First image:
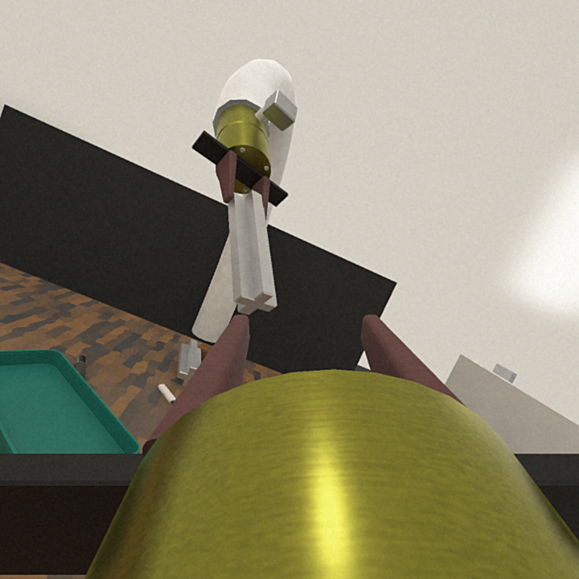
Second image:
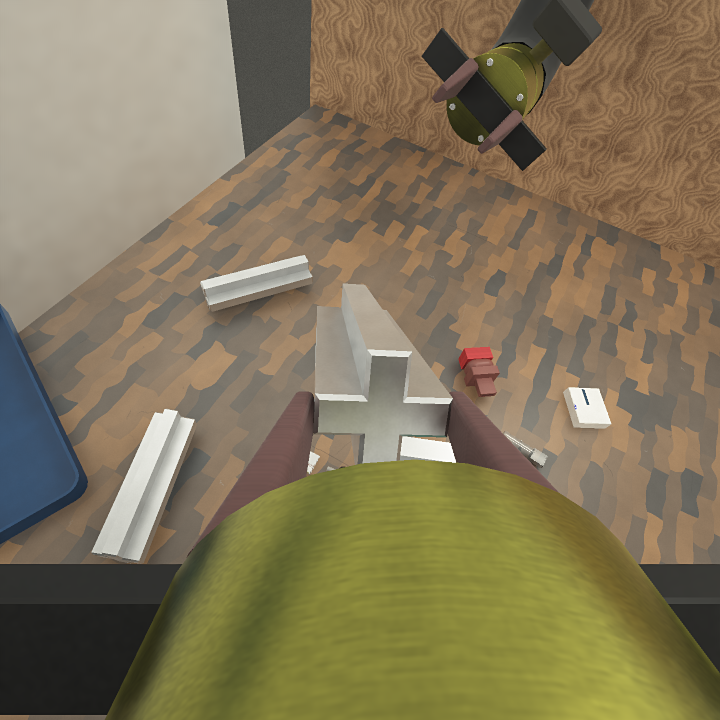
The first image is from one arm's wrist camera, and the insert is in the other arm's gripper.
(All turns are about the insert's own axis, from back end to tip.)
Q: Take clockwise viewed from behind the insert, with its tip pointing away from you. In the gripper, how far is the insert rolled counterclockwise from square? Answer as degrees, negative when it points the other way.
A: -4
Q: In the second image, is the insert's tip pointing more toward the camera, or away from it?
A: Away
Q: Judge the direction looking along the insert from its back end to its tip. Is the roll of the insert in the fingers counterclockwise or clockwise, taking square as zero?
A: Clockwise
